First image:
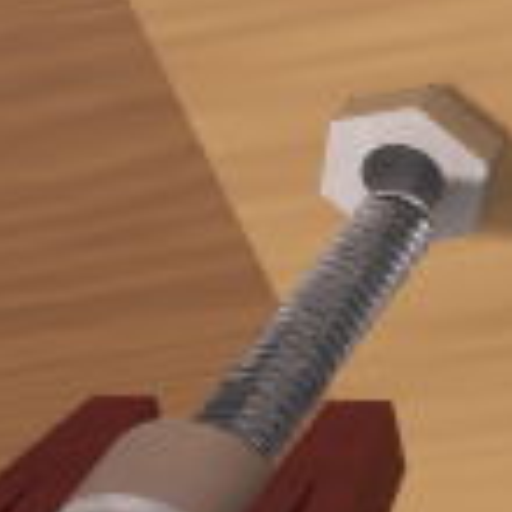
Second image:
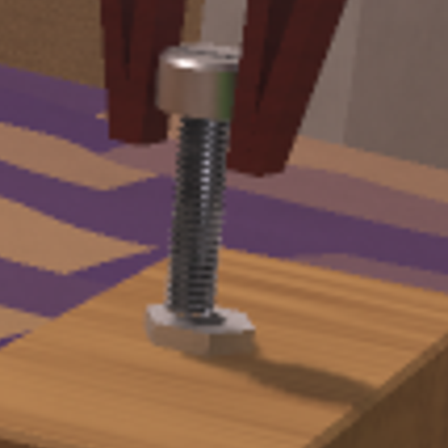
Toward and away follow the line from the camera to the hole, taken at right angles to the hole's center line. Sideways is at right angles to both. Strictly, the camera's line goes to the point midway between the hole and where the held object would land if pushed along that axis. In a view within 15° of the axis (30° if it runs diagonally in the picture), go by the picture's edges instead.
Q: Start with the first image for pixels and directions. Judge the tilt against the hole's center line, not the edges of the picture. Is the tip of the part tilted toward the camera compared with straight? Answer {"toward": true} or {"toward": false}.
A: {"toward": true}

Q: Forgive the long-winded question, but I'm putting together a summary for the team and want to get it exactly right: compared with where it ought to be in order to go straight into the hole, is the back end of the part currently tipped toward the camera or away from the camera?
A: Away

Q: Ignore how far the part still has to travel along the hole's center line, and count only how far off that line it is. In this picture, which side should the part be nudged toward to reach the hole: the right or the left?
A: It should be nudged toward the left.

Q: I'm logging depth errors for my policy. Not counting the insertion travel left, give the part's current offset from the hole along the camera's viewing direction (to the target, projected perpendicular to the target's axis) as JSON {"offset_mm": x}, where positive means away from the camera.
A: {"offset_mm": 2}

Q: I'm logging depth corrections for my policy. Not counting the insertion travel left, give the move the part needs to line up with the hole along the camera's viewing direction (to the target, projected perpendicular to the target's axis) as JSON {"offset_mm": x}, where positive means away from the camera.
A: {"offset_mm": -2}
